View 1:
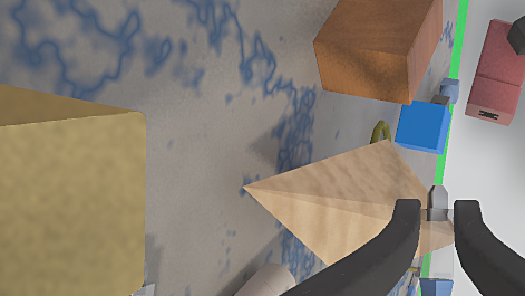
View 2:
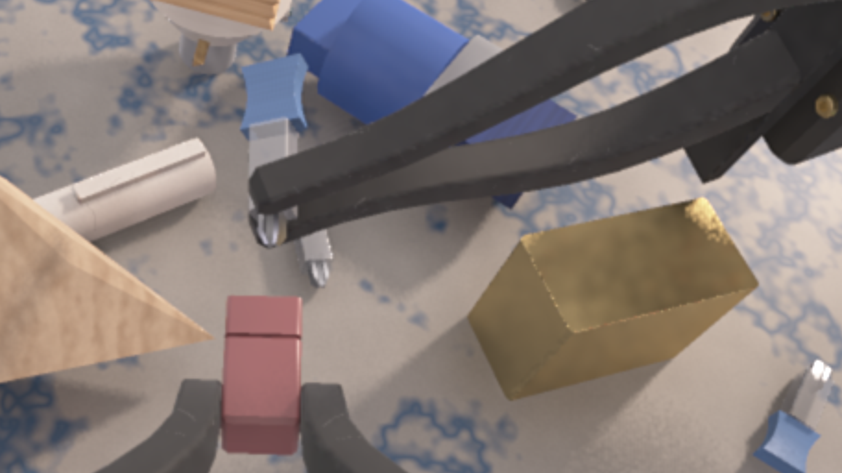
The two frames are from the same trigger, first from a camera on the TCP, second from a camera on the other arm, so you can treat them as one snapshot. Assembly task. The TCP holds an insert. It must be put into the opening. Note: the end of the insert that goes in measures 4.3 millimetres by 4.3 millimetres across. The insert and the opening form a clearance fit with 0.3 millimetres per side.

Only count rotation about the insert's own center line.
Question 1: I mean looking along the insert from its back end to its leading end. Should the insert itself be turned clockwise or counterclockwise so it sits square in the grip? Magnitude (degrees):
counterclockwise, 22 degrees

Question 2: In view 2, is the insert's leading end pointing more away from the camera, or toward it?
toward

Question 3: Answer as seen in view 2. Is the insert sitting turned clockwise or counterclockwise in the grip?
counterclockwise

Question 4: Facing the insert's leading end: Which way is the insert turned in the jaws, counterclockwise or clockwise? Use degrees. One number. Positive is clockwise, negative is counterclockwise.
-22
